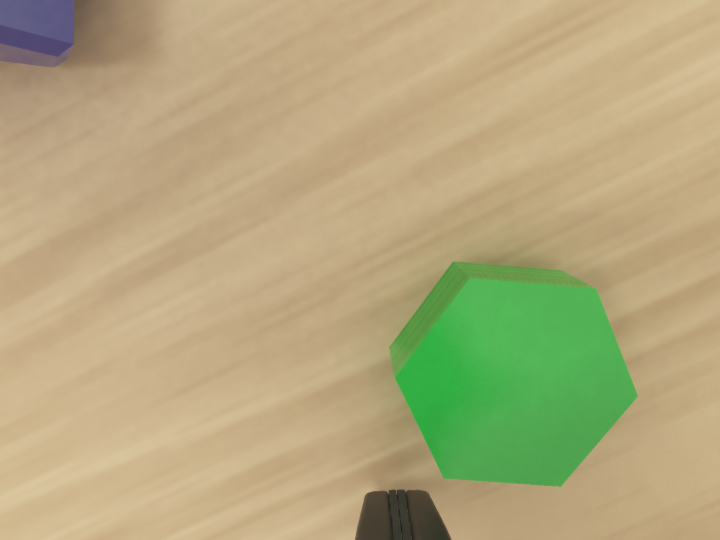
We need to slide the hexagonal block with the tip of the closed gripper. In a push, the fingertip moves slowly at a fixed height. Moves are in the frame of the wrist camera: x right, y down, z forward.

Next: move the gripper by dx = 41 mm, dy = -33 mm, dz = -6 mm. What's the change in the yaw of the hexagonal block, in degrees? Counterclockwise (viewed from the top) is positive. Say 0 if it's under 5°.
29

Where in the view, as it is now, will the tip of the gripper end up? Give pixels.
[538, 390]

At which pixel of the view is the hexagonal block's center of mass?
[504, 370]

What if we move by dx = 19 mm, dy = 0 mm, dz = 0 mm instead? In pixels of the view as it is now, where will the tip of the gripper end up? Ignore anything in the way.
[460, 496]
